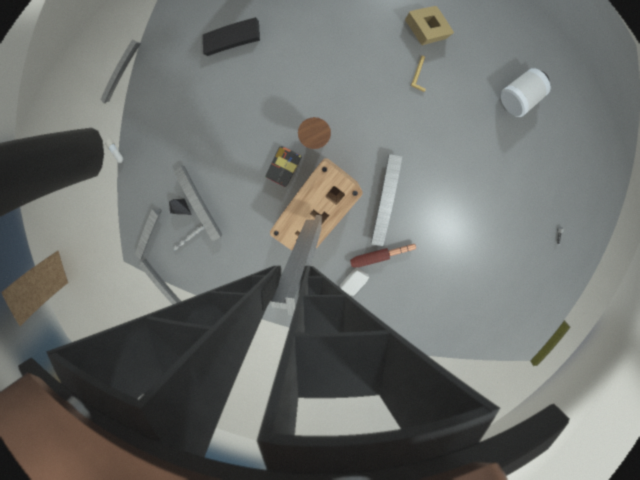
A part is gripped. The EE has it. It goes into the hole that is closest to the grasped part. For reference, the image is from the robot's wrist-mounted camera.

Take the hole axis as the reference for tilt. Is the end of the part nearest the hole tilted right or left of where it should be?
right

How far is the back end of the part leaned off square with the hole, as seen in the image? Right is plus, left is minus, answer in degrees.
-3°

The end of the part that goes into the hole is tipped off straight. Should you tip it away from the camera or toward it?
away

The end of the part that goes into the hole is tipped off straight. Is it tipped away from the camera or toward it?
toward

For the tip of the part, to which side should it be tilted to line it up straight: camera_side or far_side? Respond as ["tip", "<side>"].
["tip", "far_side"]

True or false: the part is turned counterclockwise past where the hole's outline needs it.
True

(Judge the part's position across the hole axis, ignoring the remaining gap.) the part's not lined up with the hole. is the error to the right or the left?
to the left

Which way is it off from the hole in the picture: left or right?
Left
